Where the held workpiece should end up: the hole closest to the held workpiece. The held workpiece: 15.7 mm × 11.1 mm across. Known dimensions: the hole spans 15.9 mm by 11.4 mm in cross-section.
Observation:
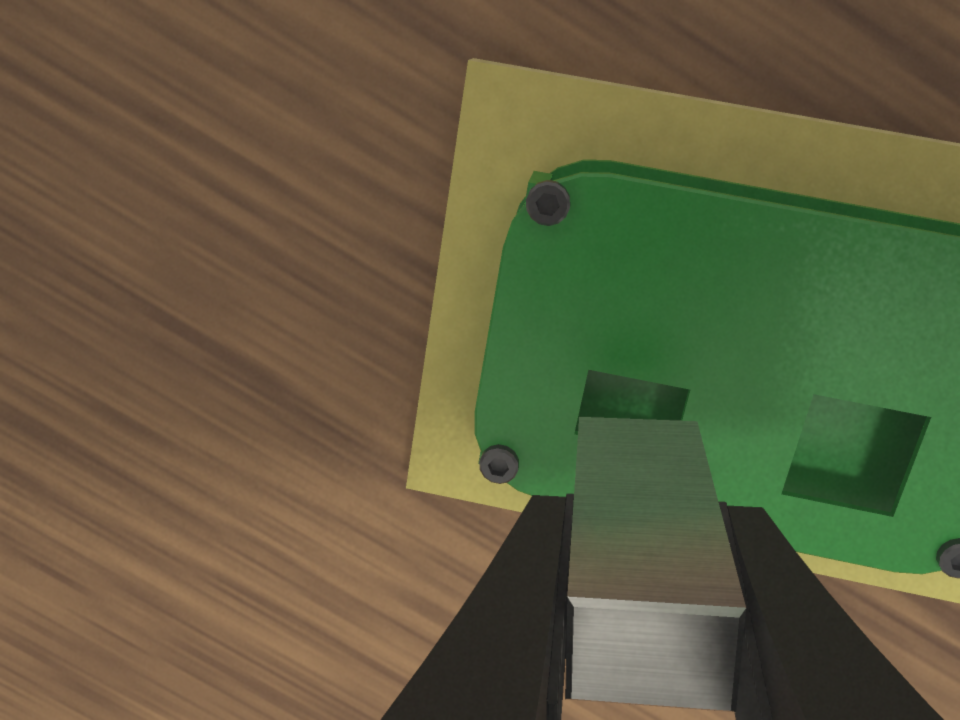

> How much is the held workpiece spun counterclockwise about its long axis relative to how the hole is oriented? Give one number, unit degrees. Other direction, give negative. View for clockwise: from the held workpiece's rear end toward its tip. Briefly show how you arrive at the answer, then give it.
Across its tip, its midline runs from [582, 452] to [689, 457]
Matched to the hole, that would run from [583, 444] to [688, 465]
So it's rolled about 10° counterclockwise
So: 10

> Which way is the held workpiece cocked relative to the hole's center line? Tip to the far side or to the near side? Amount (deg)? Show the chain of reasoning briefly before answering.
Tip at [635, 455]
30 mm back along its center line: [645, 570]
If it were straight, that would be at [643, 581]
The difference has a component of 10.9 px to the near side
At about 8.0 px/mm, that's 10.9 / 8.0 = 1.4 mm
Its rear end leans asin(1.4 / 30) = 3° that way, so its tip points to the far side
So: 3° to the far side

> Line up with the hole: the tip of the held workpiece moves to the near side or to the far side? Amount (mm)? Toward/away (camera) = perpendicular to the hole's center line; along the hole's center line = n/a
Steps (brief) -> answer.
Tip at [635, 455], hole at [631, 412]
Gap along the axis ≈ 18.4 mm
Pushed straight in, it lands at [632, 401]
Its miss has a component of 10.5 px to the near side
Scale that way ≈ 5.86 px/mm
Offset = 10.5 / 5.86 = 1.8 mm
So: 1.8 mm to the far side

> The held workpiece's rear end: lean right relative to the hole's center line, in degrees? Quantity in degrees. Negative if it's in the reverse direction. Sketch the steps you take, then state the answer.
Tip at [635, 455]
30 mm back along its center line: [645, 570]
If it were straight, that would be at [643, 581]
The difference has a component of 2.8 px right
At about 9.52 px/mm, that's 2.8 / 9.52 = 0.3 mm
Its rear end leans asin(0.3 / 30) = 1° that way, so its tip points left
So: 1

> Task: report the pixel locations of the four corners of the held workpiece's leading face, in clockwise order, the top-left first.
[583, 419], [691, 423], [687, 490], [581, 485]

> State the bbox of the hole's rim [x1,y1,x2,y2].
[574, 369, 690, 454]

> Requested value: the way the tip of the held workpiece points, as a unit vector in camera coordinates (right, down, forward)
[0.13, -0.31, 0.94]

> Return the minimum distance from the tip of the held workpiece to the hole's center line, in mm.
1.8
